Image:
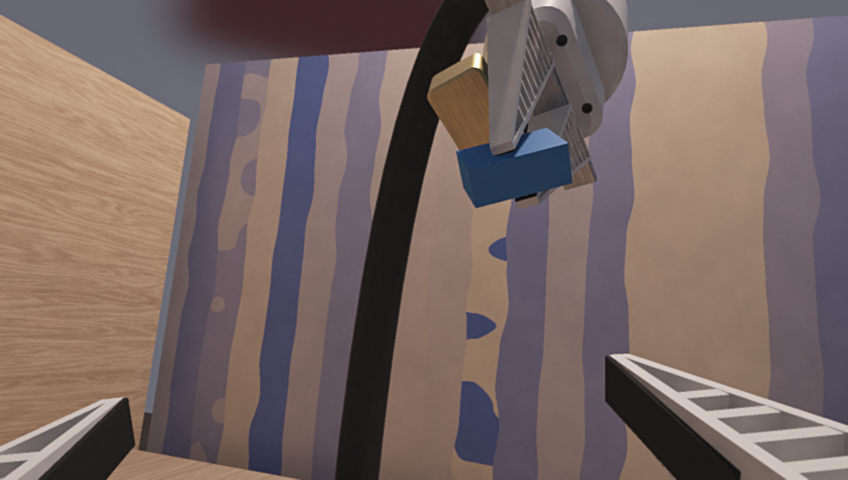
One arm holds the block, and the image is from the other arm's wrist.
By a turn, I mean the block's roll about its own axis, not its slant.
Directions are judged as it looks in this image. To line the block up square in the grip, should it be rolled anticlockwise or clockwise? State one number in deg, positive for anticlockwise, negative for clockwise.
15
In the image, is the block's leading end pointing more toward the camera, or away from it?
Toward
